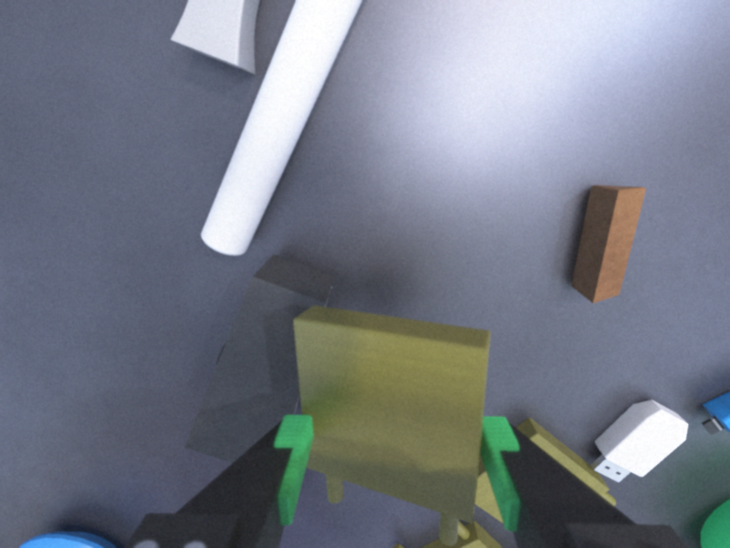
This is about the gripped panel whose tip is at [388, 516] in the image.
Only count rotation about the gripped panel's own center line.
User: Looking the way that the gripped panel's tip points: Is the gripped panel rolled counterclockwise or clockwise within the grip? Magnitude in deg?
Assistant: clockwise, 20°
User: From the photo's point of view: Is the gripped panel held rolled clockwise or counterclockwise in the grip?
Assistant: clockwise
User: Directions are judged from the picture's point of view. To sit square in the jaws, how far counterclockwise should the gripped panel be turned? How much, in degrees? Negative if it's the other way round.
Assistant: 20
